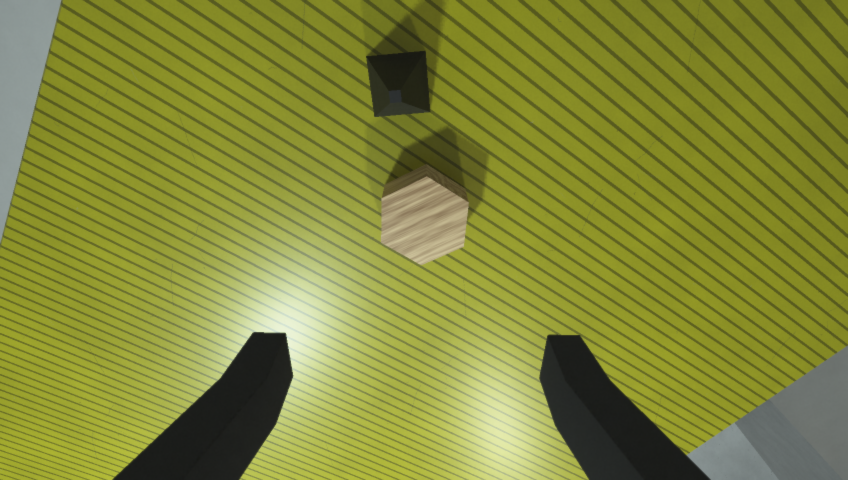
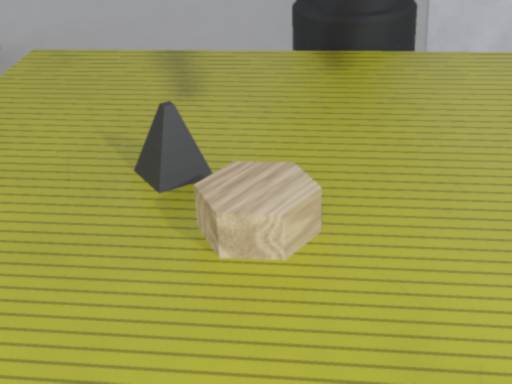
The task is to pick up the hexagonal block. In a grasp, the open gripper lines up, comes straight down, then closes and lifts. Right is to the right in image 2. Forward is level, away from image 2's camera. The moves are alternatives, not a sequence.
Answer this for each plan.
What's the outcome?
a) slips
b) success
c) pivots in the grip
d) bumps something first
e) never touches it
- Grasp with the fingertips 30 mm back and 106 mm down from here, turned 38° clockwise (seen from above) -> e
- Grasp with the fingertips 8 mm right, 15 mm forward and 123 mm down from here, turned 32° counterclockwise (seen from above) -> d
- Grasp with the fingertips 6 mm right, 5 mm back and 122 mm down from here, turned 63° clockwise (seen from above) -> b
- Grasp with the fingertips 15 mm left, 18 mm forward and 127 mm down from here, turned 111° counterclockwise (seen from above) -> d
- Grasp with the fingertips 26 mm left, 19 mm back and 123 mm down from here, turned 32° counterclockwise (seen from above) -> d
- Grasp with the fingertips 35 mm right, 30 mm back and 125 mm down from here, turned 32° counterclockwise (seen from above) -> e
